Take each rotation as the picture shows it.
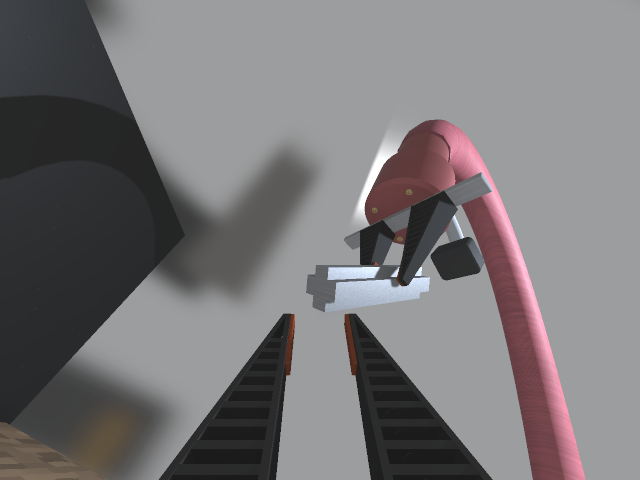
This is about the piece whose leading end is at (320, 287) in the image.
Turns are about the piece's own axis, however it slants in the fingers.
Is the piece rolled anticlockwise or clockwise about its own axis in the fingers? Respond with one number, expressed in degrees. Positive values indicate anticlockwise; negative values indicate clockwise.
-22.7
